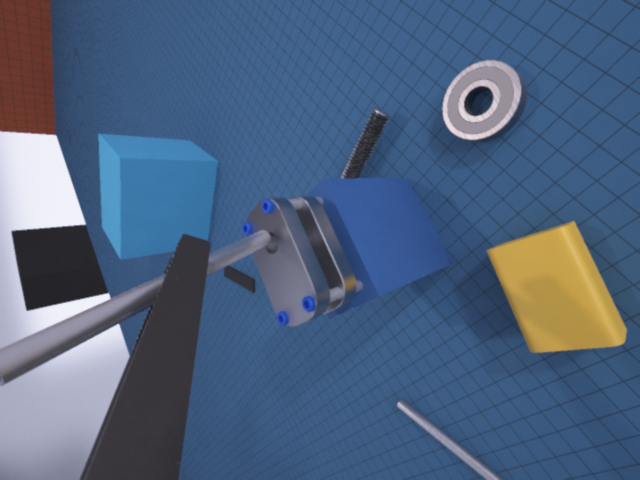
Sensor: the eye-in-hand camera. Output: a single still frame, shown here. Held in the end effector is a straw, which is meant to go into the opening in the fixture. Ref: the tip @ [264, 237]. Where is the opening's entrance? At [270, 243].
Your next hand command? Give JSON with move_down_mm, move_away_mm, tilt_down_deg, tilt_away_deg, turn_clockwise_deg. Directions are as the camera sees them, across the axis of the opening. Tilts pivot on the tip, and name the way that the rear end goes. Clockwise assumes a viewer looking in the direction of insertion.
{"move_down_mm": 2.8, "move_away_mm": 1.5, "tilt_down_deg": -11, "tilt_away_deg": 18, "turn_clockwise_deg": 0}
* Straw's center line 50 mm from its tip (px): [164, 286]
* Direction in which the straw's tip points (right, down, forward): [0.42, -0.28, 0.86]
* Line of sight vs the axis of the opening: 54.9°
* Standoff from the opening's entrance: 4 mm
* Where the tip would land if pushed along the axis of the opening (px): [271, 236]
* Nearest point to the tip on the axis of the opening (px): [263, 244]
